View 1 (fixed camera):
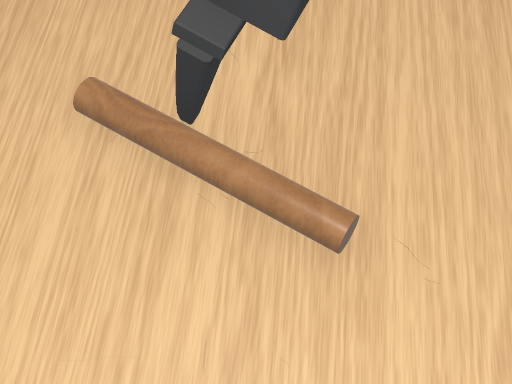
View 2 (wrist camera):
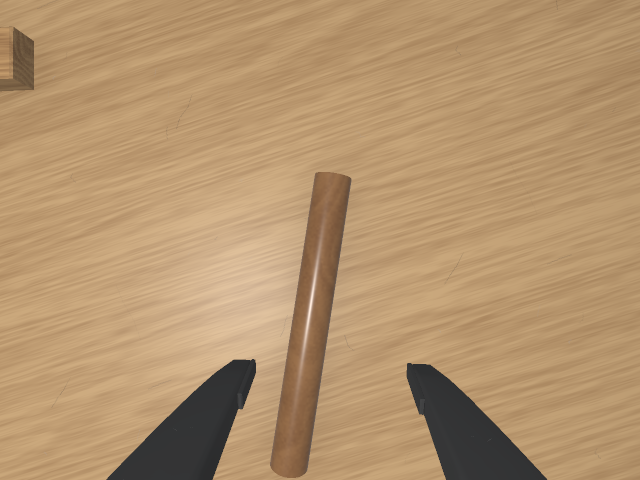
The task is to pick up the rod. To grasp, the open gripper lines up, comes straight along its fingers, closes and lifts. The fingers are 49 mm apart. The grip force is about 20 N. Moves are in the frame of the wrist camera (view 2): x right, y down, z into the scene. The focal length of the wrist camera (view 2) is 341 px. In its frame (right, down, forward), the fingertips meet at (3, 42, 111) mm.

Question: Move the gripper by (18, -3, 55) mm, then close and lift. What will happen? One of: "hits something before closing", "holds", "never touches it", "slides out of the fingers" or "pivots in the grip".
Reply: hits something before closing

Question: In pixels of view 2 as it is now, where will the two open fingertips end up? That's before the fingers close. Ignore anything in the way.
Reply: (313, 318) and (414, 320)

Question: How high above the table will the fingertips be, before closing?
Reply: 8 mm

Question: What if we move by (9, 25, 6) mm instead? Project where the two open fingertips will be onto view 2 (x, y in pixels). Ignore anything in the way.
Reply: (285, 431) and (429, 436)

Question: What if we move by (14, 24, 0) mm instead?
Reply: (298, 439) and (449, 444)

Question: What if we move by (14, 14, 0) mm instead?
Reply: (298, 408) and (449, 413)

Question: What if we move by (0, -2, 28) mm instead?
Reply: (268, 336) and (388, 339)

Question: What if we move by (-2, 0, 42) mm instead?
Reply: (270, 331) and (379, 333)

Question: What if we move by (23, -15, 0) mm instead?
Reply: (324, 320) and (476, 324)

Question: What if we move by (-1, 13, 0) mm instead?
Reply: (254, 403) and (404, 408)

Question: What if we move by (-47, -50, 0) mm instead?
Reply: (113, 214) and (261, 215)
